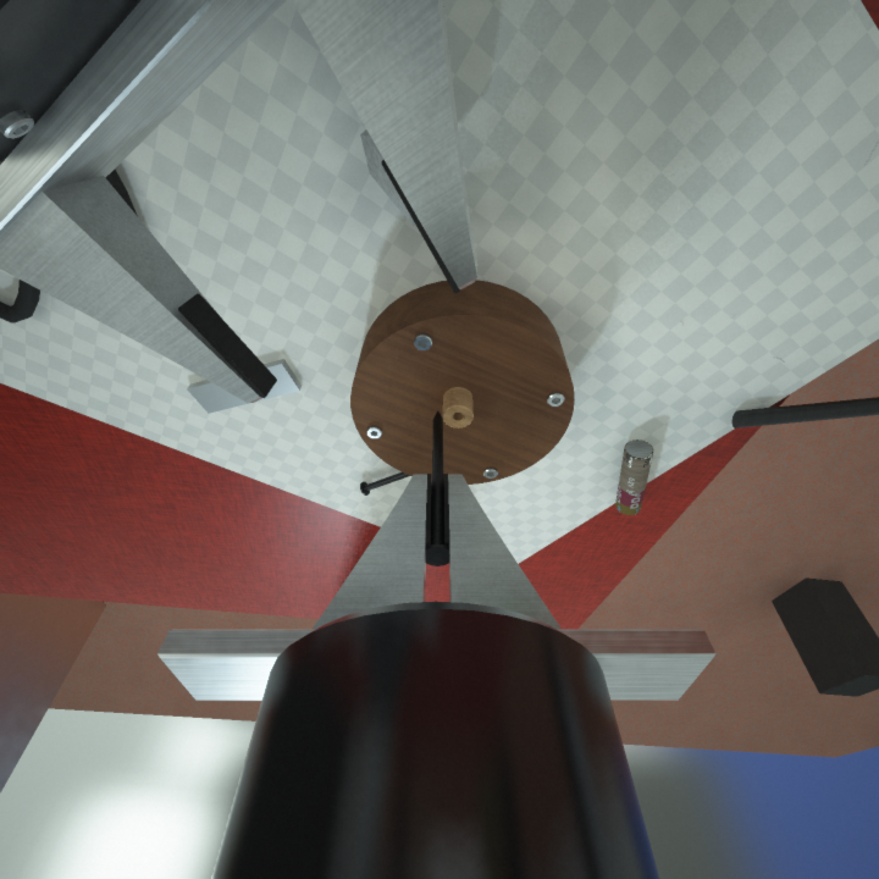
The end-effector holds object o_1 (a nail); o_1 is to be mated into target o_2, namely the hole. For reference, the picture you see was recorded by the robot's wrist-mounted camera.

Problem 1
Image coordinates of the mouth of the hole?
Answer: [457, 417]

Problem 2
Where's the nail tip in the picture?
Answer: [438, 411]

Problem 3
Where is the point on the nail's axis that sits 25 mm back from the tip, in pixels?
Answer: [438, 452]

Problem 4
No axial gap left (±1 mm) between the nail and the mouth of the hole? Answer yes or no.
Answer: yes

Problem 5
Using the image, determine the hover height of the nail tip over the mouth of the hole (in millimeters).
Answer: 0.2

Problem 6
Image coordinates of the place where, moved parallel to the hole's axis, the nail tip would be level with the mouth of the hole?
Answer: [438, 410]

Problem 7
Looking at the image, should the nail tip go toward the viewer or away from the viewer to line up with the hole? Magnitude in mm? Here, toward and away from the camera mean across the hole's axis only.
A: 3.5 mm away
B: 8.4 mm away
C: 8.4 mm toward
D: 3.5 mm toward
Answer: A

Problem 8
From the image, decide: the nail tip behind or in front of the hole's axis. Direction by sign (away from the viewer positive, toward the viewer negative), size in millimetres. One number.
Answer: -3.5

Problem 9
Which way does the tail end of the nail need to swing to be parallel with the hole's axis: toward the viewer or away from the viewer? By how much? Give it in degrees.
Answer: 6 deg away

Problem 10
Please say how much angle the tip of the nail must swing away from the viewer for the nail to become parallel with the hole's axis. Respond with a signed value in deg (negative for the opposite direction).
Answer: -6

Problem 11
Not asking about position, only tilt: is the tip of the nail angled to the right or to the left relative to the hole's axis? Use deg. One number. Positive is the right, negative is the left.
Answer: -1

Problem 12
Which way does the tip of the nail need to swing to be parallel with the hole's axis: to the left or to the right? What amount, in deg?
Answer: 1 deg right

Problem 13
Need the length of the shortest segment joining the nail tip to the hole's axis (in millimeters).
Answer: 8.6
